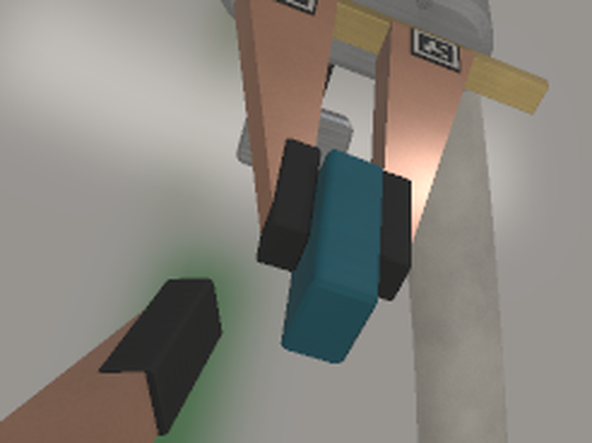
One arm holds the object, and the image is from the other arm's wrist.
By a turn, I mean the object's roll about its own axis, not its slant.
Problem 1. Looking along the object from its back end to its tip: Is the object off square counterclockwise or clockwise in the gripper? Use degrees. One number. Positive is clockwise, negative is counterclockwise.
-2
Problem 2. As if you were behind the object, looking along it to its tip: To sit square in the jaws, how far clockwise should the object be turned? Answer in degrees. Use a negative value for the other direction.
2
